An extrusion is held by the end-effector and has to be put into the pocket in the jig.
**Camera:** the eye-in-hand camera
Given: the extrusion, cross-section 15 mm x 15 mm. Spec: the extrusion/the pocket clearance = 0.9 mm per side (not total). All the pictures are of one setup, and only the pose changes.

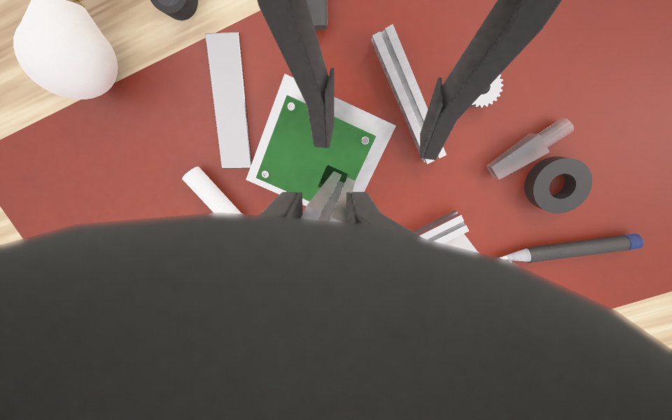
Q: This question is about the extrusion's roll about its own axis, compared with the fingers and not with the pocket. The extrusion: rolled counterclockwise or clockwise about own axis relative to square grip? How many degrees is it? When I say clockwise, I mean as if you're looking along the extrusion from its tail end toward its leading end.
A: Clockwise, 24°
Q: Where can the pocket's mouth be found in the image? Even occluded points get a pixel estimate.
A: (333, 180)

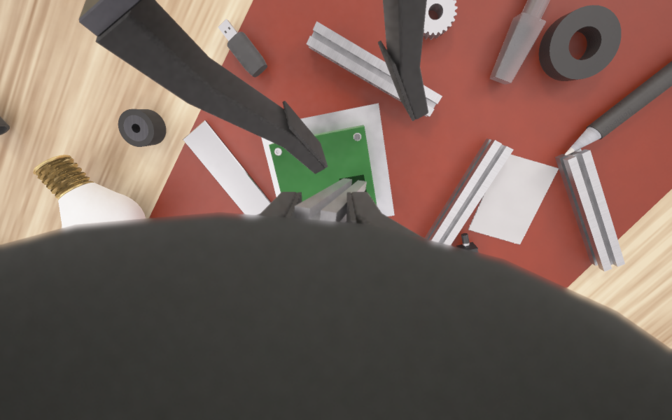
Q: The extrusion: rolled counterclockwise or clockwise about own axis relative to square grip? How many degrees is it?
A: Clockwise, 7°
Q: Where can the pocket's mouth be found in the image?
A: (353, 188)

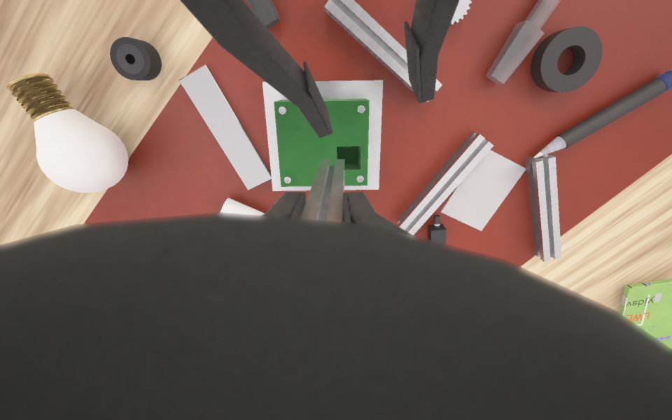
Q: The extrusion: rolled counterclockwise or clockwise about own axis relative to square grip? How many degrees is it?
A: 0°
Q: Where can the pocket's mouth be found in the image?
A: (348, 158)

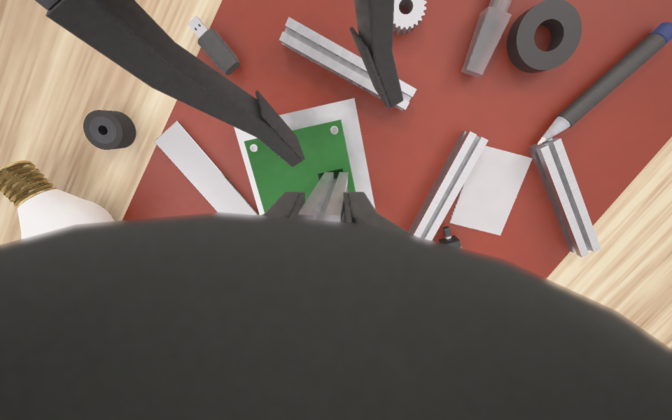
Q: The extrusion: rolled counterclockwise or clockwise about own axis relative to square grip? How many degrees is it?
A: 0°
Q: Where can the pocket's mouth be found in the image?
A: (332, 183)

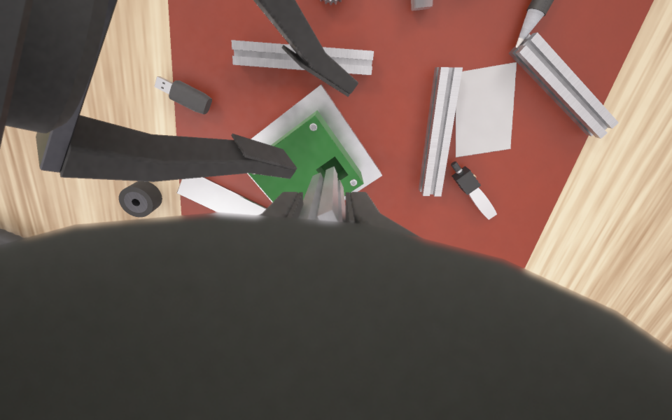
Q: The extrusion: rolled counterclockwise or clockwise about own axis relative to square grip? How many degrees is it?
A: Counterclockwise, 24°
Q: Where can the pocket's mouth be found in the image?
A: (332, 172)

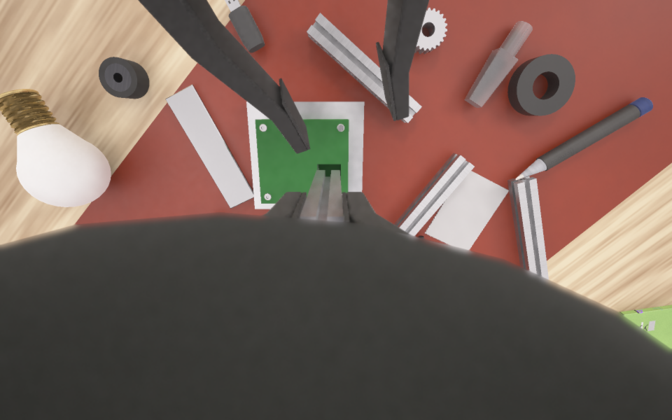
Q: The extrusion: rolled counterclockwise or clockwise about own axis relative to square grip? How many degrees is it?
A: 0°
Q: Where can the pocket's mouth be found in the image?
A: (329, 176)

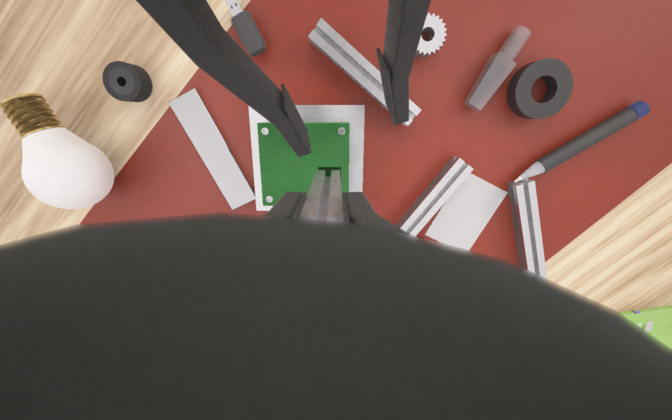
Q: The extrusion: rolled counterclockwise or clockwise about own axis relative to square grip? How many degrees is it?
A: 0°
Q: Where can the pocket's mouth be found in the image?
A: (329, 178)

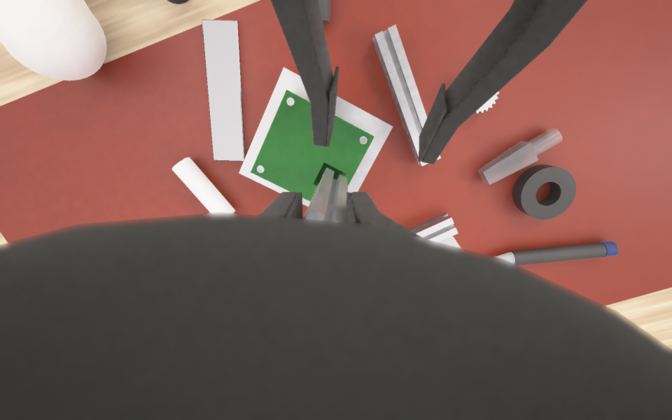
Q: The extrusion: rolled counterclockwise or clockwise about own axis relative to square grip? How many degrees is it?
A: Clockwise, 27°
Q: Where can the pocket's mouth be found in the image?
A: (329, 178)
